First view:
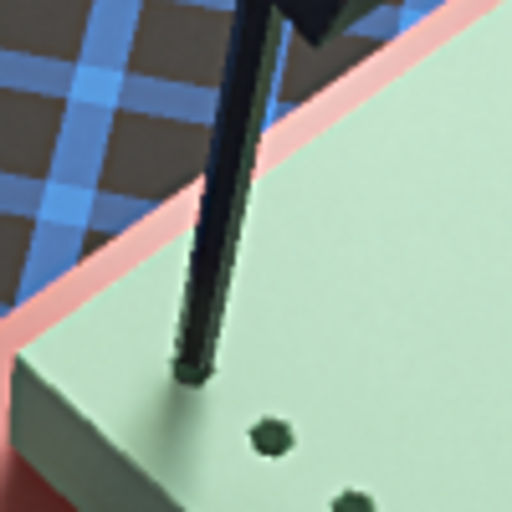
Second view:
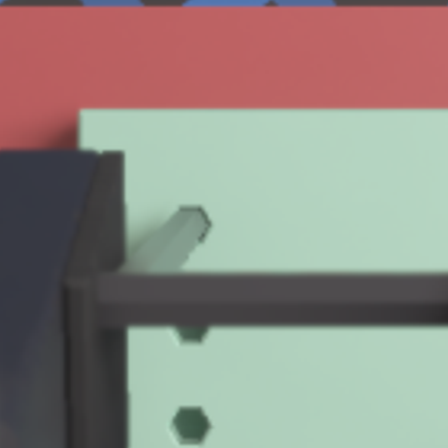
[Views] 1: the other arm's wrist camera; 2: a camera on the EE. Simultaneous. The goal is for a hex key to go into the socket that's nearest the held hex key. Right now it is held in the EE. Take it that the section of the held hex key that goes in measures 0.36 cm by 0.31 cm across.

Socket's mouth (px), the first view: [192, 366]
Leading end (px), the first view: [193, 353]
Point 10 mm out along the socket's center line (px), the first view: [206, 294]
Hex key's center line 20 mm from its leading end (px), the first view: [224, 197]
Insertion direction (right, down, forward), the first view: [-0.04, 0.48, 0.88]
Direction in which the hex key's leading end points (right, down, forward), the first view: [-0.04, 0.48, 0.87]
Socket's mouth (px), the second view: [189, 225]
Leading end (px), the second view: [188, 225]
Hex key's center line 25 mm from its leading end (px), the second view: [175, 242]
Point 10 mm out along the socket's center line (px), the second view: [184, 232]
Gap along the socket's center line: 1.8 mm
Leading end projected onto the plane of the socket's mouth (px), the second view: [189, 224]
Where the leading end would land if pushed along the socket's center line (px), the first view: [191, 365]
